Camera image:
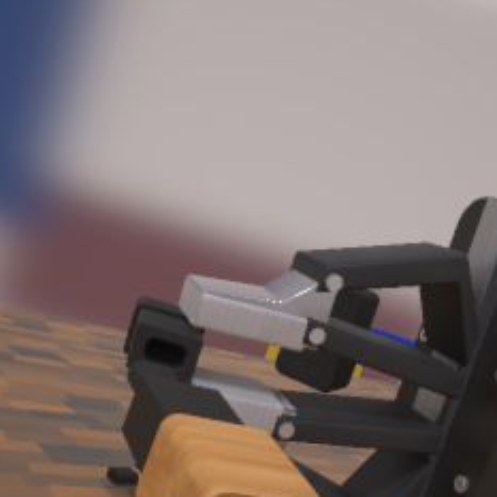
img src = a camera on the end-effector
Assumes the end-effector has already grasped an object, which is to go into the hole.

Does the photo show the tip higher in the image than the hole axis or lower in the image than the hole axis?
higher
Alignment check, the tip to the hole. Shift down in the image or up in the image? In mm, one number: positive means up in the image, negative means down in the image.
-1.5
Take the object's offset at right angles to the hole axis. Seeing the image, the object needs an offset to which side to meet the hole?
The right
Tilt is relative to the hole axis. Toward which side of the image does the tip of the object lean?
Left
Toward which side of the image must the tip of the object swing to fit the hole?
Right
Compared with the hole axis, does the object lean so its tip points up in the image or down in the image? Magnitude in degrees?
up, 10°
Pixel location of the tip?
[149, 374]
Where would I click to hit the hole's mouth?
[164, 354]
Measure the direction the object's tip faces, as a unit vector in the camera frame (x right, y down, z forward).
[-0.35, -0.37, 0.86]
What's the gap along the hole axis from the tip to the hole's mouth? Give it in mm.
Can't tell exactly from nearly end-on: roughly 8 to 28 mm. A side view would settle it.
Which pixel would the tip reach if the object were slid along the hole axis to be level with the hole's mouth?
[151, 348]
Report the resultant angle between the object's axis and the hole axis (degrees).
18°
